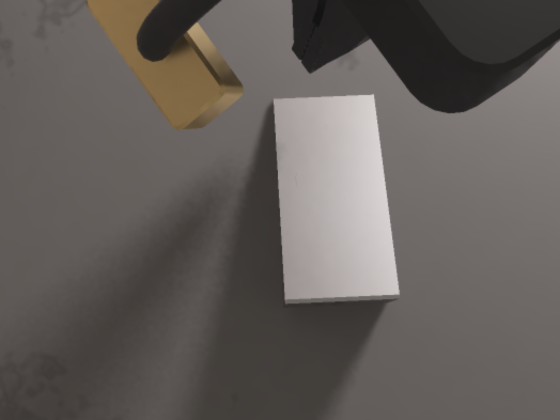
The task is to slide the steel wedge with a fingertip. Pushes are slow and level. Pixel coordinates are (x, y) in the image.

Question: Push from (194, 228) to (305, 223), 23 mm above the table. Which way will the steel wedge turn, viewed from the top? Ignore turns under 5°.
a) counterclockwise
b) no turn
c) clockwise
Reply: b
